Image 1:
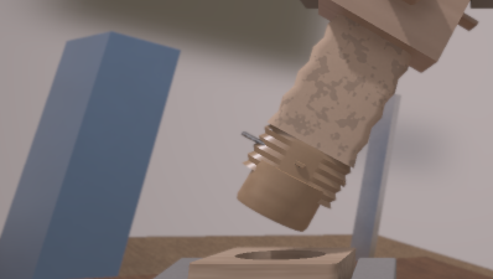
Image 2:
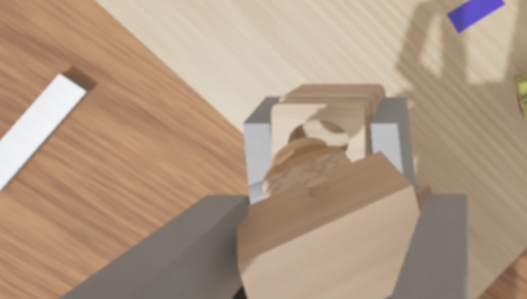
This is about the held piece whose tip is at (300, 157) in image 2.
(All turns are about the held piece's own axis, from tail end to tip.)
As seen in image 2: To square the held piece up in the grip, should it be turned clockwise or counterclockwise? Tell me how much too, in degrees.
clockwise, 15°
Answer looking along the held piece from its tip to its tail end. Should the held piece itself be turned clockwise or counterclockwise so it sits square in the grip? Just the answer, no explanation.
counterclockwise
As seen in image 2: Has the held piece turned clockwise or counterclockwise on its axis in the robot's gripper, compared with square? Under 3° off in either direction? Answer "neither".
counterclockwise
